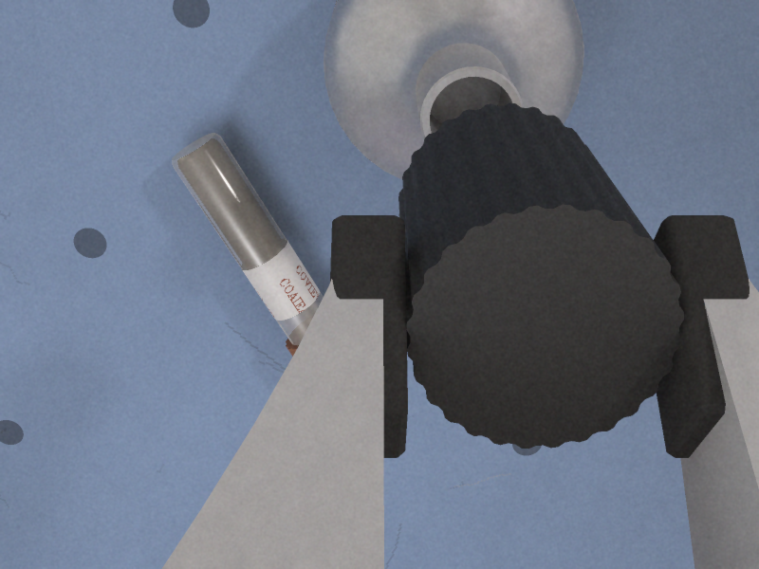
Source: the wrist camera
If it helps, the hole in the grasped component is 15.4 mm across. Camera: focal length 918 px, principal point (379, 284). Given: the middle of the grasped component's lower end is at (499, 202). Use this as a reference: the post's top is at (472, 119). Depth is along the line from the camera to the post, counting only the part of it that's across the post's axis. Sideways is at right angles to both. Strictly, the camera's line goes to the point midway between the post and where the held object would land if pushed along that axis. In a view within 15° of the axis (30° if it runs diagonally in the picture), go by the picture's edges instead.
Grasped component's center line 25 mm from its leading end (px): (538, 315)
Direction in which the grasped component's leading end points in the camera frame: [0.00, -0.43, 0.90]
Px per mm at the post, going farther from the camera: 7.4
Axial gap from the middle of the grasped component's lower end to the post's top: 30.1 mm
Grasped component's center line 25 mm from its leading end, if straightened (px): (537, 315)
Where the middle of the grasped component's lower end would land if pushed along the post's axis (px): (471, 122)
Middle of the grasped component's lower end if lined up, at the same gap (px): (499, 198)

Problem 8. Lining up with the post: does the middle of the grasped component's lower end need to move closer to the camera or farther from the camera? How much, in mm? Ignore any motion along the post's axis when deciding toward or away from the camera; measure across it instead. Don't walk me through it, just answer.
Closer, 0.4 mm

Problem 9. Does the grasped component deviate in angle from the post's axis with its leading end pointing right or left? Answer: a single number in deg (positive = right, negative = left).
0

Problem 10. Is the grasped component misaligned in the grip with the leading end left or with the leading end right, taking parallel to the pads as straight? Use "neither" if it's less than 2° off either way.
neither

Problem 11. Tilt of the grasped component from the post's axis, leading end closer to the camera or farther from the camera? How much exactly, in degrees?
0°
